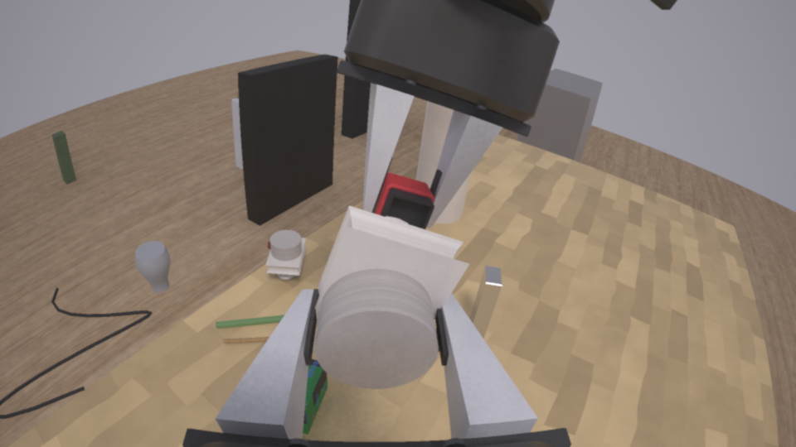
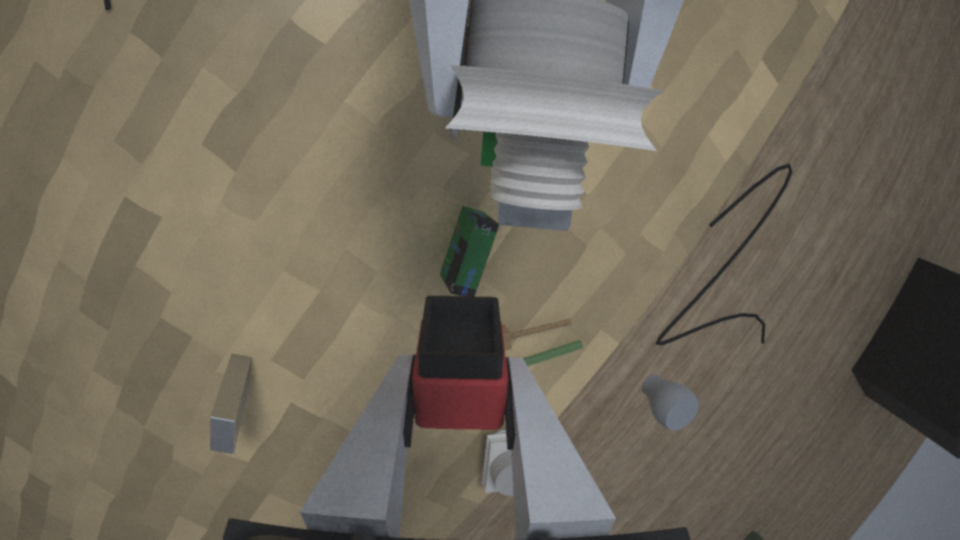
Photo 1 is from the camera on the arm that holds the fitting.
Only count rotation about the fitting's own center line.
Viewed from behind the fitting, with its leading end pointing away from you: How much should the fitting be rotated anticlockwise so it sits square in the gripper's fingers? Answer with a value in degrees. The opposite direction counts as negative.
20

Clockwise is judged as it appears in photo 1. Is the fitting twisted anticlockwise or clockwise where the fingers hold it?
Clockwise

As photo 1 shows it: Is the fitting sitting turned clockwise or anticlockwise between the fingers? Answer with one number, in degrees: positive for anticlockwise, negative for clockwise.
-20

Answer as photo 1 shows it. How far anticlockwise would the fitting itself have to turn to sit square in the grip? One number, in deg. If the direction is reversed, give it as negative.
20
